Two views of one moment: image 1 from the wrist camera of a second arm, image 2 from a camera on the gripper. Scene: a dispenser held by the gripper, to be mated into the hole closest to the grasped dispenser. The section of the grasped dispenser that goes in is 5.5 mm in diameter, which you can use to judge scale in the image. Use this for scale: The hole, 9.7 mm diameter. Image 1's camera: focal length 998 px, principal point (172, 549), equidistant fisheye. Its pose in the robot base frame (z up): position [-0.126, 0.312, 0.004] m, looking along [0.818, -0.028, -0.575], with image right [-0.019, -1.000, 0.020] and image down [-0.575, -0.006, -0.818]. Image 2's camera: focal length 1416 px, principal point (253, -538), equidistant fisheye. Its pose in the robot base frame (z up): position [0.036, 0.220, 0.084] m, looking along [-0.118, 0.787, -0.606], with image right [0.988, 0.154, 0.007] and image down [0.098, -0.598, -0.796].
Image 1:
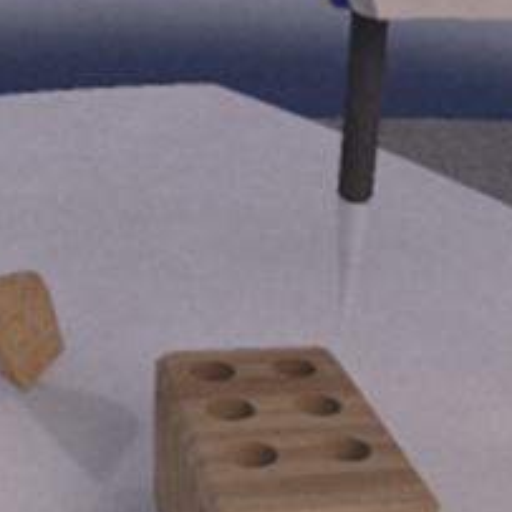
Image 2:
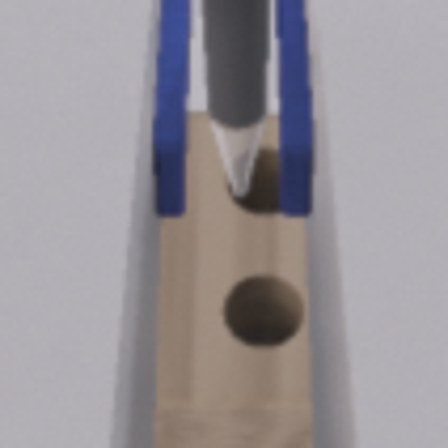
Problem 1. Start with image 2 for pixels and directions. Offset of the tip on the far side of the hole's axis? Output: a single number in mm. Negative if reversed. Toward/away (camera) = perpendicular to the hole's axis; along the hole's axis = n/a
4
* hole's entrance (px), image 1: (345, 448)
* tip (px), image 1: (342, 316)
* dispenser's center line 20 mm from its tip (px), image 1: (354, 200)
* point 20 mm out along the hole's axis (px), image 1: (357, 347)
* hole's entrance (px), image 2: (263, 311)
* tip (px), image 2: (239, 191)
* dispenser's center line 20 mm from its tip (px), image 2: (237, 107)
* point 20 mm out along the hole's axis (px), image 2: (266, 252)
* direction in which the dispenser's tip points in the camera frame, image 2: [0.00, 0.80, 0.61]
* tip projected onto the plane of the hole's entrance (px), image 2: (240, 278)
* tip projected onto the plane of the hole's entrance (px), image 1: (327, 457)
